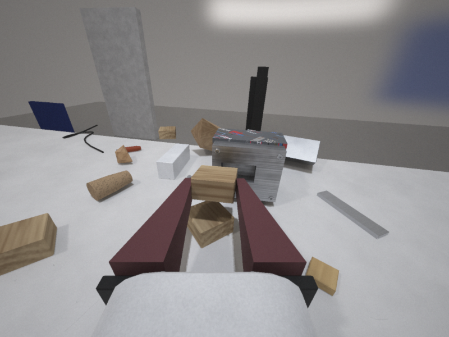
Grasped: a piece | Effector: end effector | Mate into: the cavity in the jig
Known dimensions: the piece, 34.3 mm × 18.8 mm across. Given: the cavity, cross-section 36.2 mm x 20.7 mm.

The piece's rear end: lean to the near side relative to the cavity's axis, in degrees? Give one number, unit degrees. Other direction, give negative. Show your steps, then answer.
Leading end at (219, 175)
30 mm back along its center line: (213, 188)
If it were straight, that would be at (213, 193)
The difference has a component of 4.8 px to the near side
At about 1.0 px/mm, that's 4.8 / 1.0 = 4.8 mm
Its rear end leans asin(4.8 / 30) = 9° that way, so its leading end points to the far side
Final answer: 9
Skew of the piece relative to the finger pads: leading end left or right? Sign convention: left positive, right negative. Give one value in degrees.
-9
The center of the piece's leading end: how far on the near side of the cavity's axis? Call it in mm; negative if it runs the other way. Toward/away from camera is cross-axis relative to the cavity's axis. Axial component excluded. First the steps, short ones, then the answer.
Leading end at (219, 175), cavity at (237, 172)
Gap along the axis ≈ 19.3 mm
Pushed straight in, it lands at (222, 166)
Its miss has a component of 2.6 px to the near side
Scale that way ≈ 0.83 px/mm
Offset = 2.6 / 0.83 = 3.1 mm
Final answer: 3.1
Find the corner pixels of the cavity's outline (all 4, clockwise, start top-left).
(221, 162), (256, 165), (253, 182), (220, 179)
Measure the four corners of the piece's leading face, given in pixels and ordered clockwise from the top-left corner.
(202, 165), (236, 168), (235, 185), (202, 182)
